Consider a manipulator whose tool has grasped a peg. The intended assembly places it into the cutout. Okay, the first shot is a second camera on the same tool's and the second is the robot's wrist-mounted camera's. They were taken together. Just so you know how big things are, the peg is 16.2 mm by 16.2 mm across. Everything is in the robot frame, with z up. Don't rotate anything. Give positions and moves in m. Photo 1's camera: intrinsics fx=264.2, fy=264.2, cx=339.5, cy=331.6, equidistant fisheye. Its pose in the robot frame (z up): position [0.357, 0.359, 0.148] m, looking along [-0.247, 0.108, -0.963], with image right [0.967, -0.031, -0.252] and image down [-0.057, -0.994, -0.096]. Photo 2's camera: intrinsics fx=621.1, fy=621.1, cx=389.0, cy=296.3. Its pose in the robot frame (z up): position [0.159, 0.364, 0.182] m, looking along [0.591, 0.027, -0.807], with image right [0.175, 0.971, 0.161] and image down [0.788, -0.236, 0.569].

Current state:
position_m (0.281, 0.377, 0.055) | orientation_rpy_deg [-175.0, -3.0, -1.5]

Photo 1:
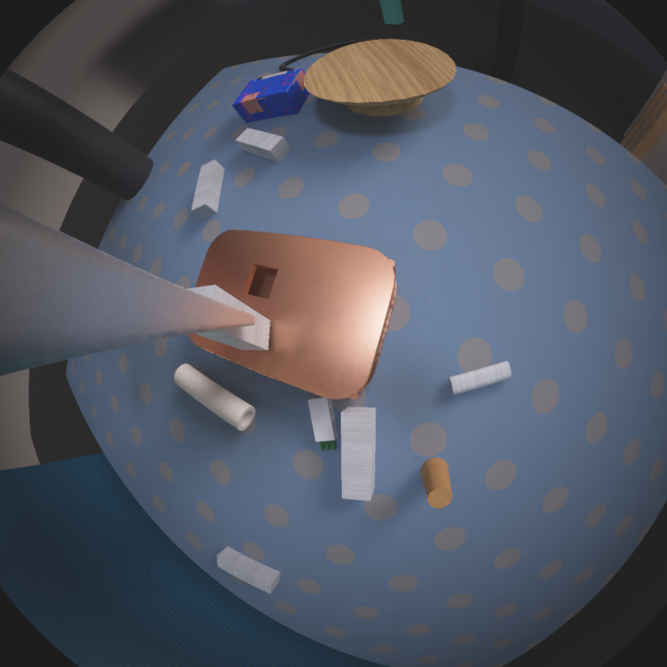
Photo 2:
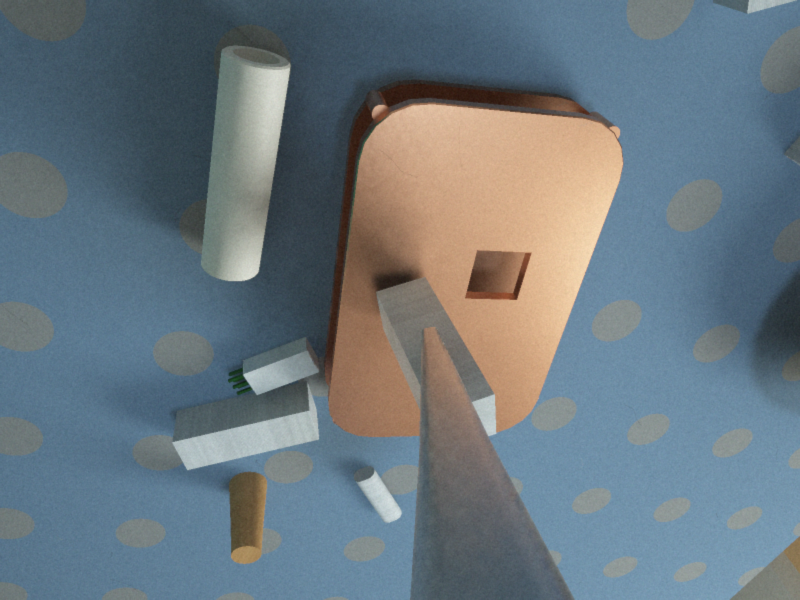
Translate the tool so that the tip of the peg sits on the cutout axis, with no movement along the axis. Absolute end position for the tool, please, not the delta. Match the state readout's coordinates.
(0.281, 0.409, 0.055)
